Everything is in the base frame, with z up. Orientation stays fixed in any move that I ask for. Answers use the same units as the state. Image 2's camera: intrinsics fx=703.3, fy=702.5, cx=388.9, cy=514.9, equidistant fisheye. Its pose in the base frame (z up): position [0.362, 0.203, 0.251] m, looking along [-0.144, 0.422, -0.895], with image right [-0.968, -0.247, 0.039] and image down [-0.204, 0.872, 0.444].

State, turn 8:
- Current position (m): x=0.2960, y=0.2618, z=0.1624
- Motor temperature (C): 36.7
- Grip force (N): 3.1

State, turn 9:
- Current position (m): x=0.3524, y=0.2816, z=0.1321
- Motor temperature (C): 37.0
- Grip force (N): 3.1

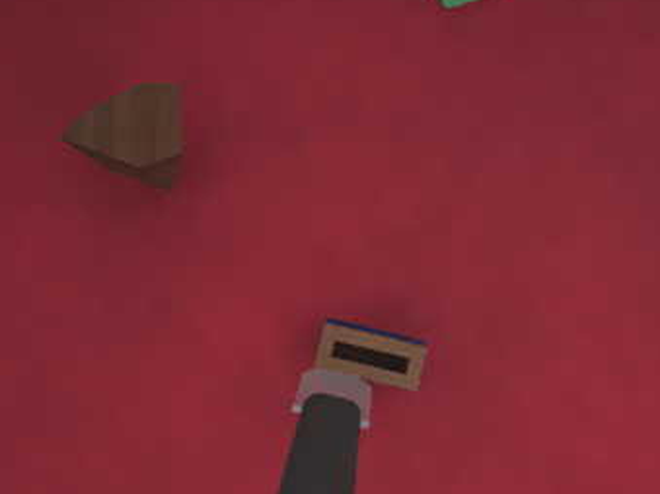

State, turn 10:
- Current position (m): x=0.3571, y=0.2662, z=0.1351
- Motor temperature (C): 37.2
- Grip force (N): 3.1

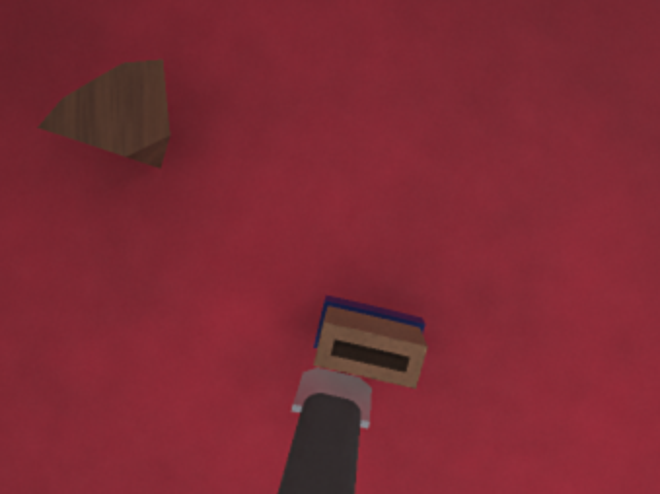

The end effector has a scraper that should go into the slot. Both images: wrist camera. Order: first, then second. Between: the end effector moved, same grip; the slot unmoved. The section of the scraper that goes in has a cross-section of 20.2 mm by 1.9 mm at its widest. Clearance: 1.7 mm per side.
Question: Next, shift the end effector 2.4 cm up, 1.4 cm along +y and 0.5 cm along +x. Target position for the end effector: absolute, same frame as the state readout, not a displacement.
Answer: x=0.3621, y=0.2802, z=0.1591

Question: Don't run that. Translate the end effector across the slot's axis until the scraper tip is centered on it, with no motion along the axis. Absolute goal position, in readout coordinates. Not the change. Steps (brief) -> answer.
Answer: Now at x=0.3571, y=0.2662, z=0.1351
Move by x=-0.0081, y=-0.0069, z=0.0000
x: 0.3571 - 0.0081 = 0.3490
y: 0.2662 - 0.0069 = 0.2593
z: 0.1351 + 0.0000 = 0.1351
Final answer: x=0.3490, y=0.2593, z=0.1351

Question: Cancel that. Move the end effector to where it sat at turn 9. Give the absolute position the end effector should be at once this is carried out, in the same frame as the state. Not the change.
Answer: x=0.3524, y=0.2816, z=0.1321
